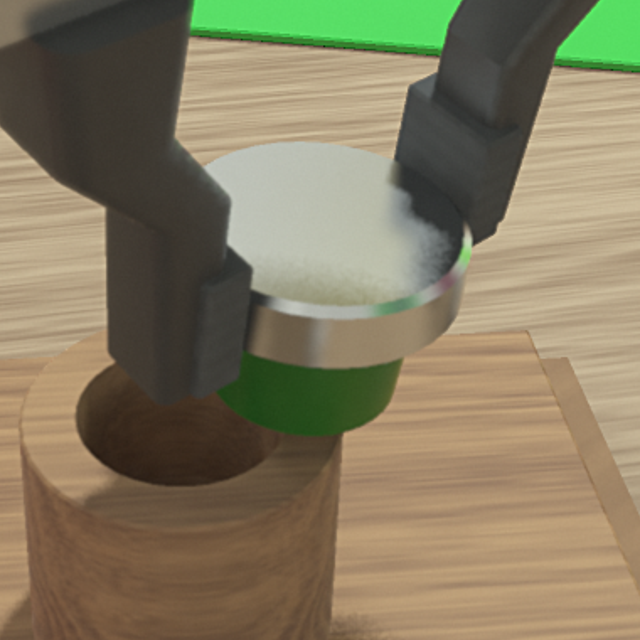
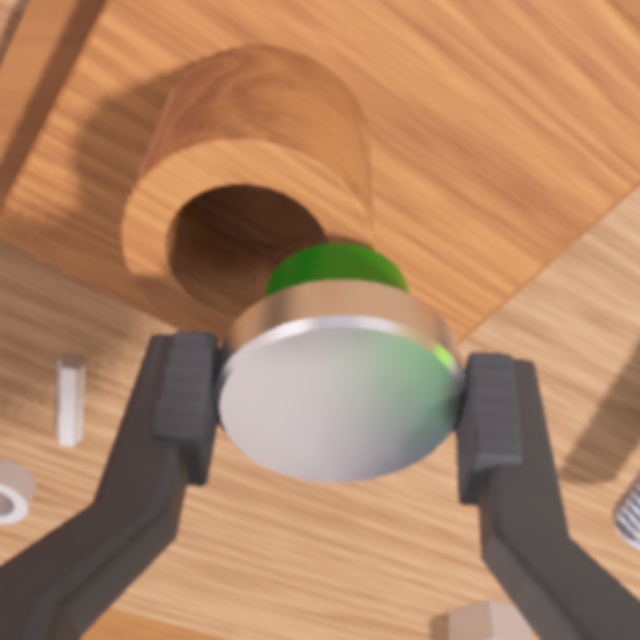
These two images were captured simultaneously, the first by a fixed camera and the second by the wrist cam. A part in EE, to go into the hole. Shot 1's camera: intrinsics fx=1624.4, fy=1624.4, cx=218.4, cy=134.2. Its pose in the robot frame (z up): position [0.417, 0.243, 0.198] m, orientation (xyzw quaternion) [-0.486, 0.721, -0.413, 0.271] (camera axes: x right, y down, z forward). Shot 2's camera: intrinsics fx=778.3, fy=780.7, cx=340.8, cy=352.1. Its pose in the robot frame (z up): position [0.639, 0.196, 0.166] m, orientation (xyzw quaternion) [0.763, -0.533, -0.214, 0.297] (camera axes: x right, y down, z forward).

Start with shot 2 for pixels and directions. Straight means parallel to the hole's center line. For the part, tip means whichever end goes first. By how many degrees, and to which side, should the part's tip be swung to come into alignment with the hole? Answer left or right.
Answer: 2.4 degrees, right
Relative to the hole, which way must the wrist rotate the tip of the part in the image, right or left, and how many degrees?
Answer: Right, 2.4 degrees
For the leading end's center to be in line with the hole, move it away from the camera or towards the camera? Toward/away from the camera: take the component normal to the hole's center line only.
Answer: towards
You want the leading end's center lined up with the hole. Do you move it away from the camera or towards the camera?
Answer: towards
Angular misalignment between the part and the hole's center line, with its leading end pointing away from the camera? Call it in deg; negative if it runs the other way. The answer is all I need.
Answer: -2.7
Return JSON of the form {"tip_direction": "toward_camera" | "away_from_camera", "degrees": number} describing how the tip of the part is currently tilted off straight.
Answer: {"tip_direction": "toward_camera", "degrees": 2.7}
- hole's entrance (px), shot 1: (181, 412)
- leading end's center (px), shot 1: (301, 372)
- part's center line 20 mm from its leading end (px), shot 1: (317, 243)
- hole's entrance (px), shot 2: (248, 256)
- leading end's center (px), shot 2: (336, 301)
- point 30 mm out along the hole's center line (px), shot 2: (226, 389)
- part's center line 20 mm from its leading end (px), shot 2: (340, 393)
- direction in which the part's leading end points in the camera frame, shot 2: [-0.03, -0.72, 0.70]
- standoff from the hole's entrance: 3 mm
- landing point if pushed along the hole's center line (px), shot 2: (337, 289)
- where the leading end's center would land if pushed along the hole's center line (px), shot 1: (300, 390)
